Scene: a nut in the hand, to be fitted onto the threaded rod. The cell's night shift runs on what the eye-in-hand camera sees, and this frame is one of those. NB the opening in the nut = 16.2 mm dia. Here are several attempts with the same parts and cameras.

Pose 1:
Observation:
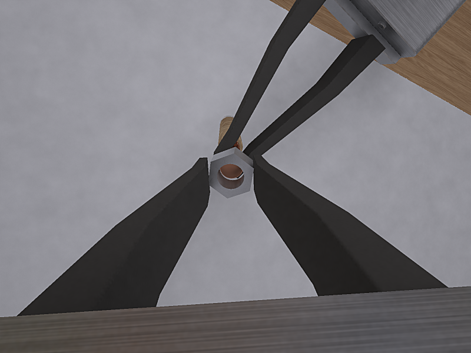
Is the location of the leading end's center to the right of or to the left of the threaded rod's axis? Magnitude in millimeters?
0.5 mm right
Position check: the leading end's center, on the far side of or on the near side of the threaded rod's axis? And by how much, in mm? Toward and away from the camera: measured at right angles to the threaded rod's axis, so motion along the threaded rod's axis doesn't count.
1.5 mm to the near side
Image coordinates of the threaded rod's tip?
[231, 168]
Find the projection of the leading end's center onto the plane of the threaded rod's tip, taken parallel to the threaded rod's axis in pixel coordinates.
[232, 165]

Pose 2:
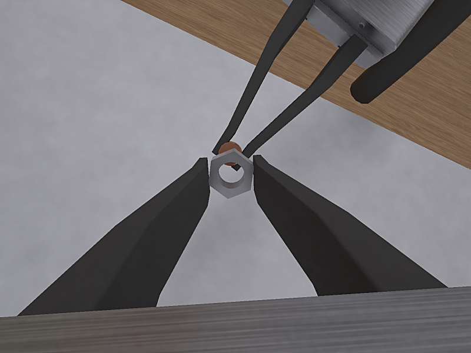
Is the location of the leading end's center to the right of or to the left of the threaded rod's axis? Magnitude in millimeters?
0.7 mm right
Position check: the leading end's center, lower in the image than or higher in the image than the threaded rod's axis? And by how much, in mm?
10.6 mm lower
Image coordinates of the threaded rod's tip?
[230, 154]
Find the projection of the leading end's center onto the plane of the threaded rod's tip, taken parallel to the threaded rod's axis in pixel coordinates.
[231, 170]

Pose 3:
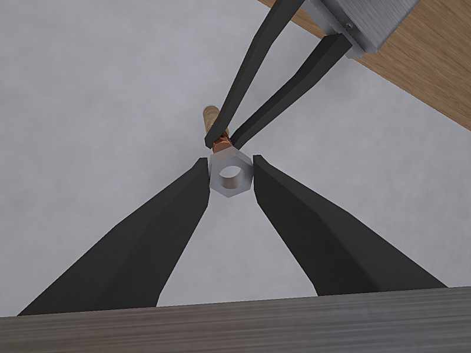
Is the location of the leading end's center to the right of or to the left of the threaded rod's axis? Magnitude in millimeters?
0.1 mm right
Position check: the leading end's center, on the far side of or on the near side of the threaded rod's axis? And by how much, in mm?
0.0 mm
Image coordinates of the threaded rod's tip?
[223, 151]
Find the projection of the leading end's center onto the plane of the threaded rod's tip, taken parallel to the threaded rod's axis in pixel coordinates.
[223, 151]

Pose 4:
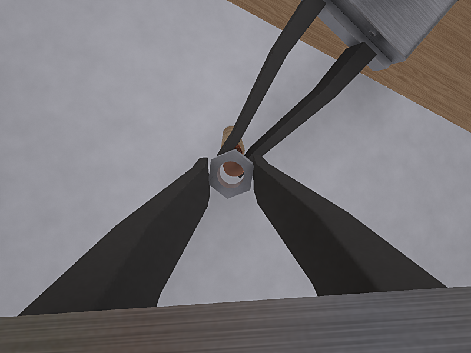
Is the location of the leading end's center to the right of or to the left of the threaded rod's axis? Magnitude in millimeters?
1.8 mm left
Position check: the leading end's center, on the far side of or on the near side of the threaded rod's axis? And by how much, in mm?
0.5 mm to the near side
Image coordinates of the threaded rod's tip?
[234, 166]
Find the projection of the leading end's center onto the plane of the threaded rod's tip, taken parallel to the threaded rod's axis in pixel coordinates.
[231, 166]

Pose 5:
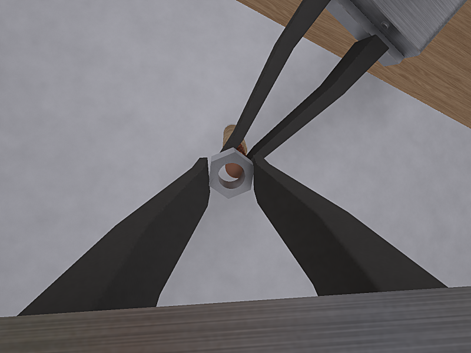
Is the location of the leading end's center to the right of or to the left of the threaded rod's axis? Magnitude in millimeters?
4.8 mm left
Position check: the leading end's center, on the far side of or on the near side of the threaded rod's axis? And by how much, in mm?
0.1 mm to the far side
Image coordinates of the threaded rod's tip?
[237, 167]
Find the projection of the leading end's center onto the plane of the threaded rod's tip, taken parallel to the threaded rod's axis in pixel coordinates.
[230, 168]

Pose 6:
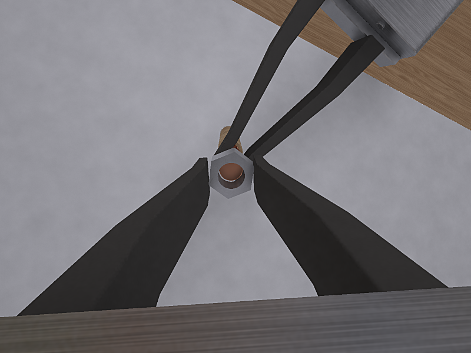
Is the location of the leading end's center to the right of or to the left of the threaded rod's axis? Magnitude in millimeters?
0.1 mm left
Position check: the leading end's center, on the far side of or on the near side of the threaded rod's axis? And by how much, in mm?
0.1 mm to the far side
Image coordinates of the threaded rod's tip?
[231, 169]
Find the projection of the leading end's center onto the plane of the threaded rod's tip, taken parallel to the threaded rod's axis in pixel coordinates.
[230, 169]

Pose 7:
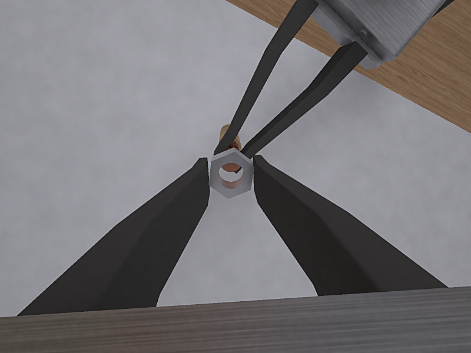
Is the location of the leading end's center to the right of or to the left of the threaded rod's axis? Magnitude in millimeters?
0.0 mm
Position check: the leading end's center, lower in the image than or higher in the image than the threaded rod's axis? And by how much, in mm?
0.0 mm
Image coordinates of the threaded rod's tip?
[230, 161]
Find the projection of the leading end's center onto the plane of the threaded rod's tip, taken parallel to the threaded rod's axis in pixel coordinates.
[230, 161]

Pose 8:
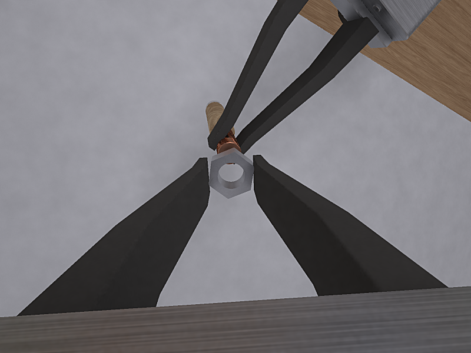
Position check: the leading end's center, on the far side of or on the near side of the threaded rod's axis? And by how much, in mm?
8.3 mm to the far side
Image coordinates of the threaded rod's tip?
[229, 153]
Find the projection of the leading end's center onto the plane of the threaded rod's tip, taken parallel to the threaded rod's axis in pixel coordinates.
[229, 165]
